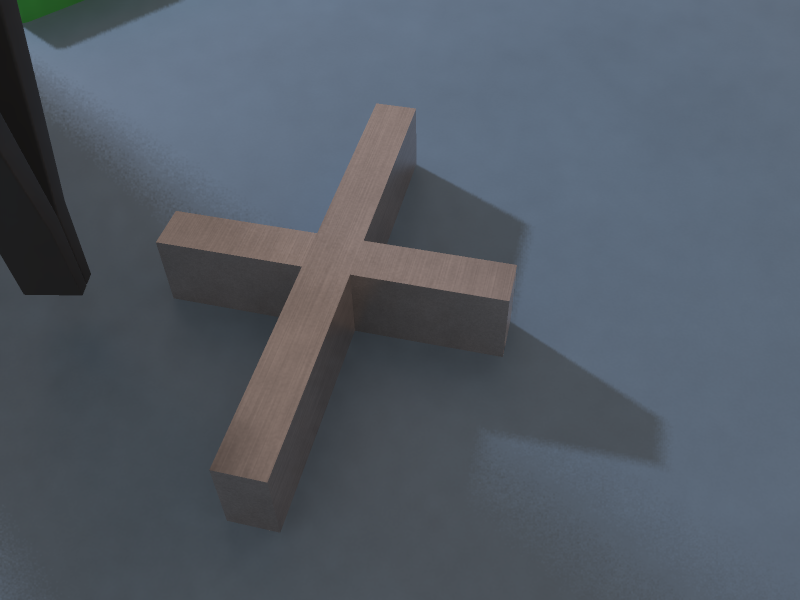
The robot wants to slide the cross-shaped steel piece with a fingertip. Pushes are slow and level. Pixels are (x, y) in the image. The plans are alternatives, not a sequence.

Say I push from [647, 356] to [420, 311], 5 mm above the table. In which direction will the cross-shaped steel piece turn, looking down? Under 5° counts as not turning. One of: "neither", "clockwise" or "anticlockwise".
neither

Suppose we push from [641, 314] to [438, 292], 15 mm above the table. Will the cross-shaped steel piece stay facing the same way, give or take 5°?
Yes.

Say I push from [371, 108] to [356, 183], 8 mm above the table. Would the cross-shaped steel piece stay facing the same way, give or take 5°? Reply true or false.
true

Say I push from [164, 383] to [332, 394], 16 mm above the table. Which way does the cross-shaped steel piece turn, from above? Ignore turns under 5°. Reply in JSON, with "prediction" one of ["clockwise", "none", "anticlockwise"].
{"prediction": "anticlockwise"}

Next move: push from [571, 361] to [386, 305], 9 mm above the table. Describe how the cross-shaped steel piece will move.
It slides along with almost no turn.

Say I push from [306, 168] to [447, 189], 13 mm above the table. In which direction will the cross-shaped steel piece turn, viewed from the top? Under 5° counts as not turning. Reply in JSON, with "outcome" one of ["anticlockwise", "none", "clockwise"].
{"outcome": "clockwise"}

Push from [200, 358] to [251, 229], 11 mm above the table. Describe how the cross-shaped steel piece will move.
It slides, and turns clockwise by about 25° (seen from above).

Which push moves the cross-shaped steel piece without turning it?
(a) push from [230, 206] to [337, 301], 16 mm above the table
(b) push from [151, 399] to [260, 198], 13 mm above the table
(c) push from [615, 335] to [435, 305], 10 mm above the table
(c)

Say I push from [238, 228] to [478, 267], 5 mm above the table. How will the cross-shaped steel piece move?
It slides, and turns clockwise by about 40° (seen from above).

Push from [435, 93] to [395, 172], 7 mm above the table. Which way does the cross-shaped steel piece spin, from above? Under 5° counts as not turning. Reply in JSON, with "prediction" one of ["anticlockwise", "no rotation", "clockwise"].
{"prediction": "no rotation"}
